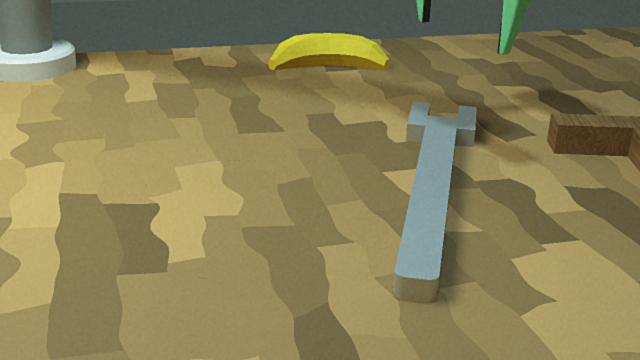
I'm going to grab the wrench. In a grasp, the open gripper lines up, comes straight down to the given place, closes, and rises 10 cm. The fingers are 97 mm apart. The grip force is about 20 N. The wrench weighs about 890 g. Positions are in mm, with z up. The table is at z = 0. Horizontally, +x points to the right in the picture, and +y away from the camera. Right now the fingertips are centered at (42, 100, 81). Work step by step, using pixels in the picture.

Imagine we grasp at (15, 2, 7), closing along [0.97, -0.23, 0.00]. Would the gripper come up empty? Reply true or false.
Open fingertips: (366, 165) and (503, 181)
Their height above the table: 7 mm
Way in: clear.
The fingers overlap it by 7 mm from their tips.
Width at the pads: 23 mm
Once gripped, the pads press on it head-on.
Weight: about 890 g
Center of mass: (433, 173), 0 mm horizontally from the middle of where it's gripped
The pads can hold that.
Answer: false
